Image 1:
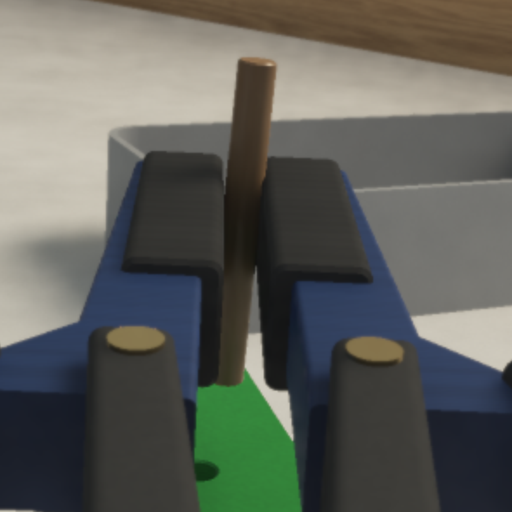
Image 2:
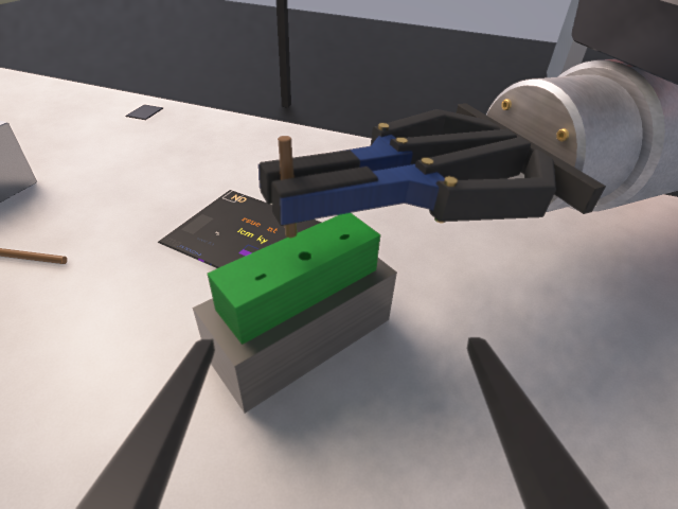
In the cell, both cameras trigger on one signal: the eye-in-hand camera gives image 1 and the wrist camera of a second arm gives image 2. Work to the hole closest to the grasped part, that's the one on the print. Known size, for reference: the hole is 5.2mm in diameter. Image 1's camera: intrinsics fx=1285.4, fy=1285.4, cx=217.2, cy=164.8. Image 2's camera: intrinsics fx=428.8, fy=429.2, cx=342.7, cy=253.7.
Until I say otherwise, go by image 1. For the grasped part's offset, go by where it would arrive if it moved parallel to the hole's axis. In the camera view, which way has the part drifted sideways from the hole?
To the right

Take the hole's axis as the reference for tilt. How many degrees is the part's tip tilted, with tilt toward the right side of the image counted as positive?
-2.7°

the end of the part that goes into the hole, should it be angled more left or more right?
right

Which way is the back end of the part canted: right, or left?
It's canted right.

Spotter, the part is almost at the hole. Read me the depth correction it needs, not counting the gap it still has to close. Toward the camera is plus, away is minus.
+4.6 mm
